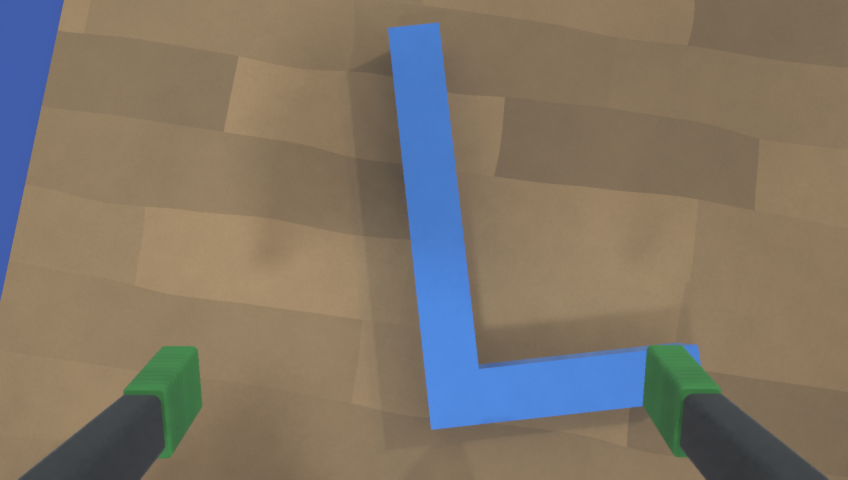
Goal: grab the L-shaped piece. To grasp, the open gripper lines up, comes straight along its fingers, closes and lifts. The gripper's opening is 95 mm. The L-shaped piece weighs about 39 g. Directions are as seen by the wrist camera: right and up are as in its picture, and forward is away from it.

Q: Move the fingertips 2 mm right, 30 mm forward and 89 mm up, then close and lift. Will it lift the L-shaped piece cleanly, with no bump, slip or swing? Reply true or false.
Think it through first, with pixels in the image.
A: Open fingertips: [243, 5] and [616, 5]
Their height above the table: 38 mm
Way in: clear.
Between the pads: nothing. They close 19 mm short of it.
Answer: false

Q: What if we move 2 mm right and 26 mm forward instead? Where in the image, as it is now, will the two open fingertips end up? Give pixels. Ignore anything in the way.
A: [240, 358] and [622, 357]

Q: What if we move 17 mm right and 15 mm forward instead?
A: [293, 365] and [699, 365]
